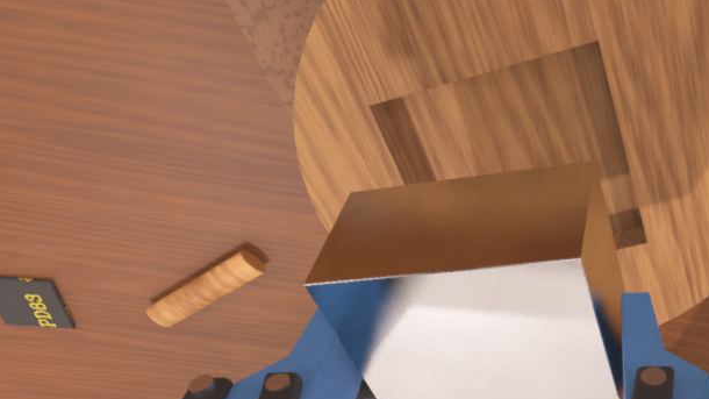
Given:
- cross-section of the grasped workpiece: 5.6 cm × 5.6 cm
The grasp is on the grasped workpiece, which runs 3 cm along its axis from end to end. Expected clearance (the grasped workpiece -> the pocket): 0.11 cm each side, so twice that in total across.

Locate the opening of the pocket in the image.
[516, 178]

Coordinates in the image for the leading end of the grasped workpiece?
[503, 271]

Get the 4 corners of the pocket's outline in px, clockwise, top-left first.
[368, 105], [598, 40], [647, 243], [452, 287]

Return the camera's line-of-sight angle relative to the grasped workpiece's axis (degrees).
45°

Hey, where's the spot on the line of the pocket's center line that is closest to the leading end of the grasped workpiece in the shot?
[510, 241]

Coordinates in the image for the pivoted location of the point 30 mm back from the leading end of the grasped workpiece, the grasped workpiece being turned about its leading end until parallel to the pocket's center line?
[494, 356]

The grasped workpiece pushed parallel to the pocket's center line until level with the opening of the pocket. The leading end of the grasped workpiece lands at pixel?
[510, 207]

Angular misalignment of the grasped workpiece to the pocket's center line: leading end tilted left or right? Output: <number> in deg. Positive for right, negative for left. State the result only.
6

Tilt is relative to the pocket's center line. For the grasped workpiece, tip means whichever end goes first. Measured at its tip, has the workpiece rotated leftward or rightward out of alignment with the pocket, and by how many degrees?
Rightward, 6°

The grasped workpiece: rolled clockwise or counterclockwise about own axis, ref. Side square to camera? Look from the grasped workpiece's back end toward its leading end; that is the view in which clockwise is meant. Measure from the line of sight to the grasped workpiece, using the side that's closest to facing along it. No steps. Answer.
counterclockwise

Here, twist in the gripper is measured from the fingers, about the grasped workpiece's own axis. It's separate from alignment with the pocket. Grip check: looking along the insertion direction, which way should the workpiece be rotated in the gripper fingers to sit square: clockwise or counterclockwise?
Clockwise

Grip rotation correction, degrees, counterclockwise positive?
-9°

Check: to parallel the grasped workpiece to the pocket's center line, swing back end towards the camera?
yes

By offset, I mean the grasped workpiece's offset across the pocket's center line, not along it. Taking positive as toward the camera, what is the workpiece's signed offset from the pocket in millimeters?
-9.0 mm

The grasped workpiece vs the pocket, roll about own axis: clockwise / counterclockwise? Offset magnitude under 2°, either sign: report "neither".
clockwise

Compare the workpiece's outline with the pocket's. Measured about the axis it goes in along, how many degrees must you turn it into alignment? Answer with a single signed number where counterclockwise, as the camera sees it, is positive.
+3 degrees

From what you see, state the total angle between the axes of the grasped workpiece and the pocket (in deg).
10°
